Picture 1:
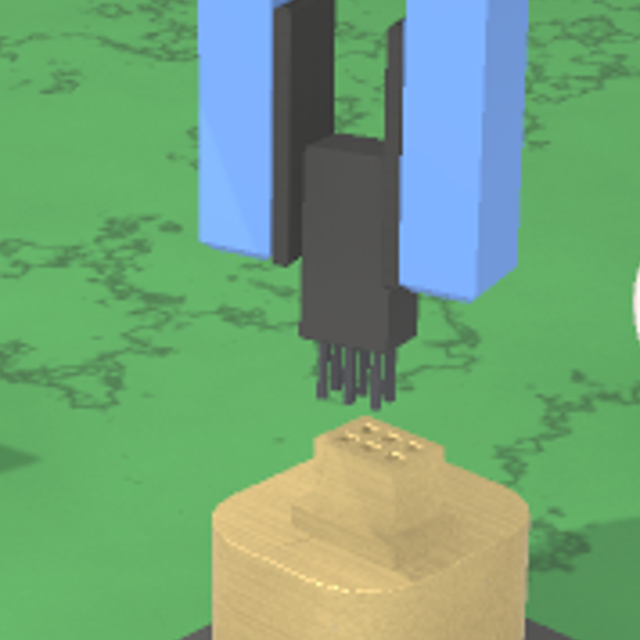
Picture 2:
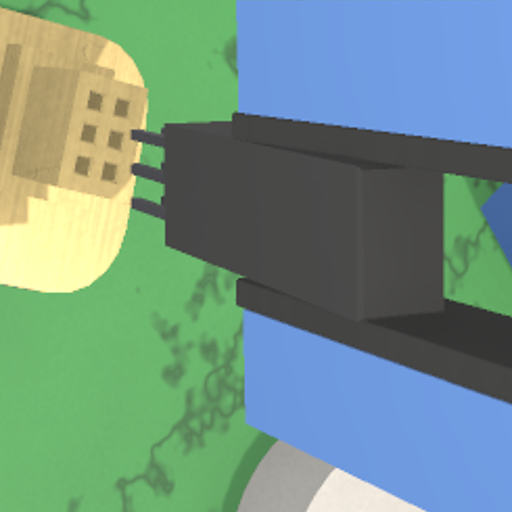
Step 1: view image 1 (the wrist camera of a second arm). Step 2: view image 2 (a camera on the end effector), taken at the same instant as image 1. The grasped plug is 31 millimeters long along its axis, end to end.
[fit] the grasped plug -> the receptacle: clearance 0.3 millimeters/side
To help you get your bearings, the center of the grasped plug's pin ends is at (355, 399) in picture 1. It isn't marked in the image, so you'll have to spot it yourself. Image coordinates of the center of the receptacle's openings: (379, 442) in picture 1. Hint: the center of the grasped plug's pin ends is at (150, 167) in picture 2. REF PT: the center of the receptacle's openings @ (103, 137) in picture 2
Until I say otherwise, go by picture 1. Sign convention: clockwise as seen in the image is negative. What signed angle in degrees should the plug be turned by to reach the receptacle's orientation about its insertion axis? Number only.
-15
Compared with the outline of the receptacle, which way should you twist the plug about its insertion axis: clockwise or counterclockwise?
Twist it clockwise.
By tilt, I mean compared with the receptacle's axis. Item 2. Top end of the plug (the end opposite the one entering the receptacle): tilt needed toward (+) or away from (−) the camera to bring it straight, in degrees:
5°
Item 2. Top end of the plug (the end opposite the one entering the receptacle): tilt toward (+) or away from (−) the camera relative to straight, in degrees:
-5°
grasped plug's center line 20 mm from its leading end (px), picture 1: (361, 237)
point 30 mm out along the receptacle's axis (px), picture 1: (385, 206)
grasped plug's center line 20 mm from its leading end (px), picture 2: (294, 209)
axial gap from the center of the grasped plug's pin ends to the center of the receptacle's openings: 0.0056 m
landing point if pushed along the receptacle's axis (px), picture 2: (115, 160)
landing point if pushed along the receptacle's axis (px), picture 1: (354, 442)
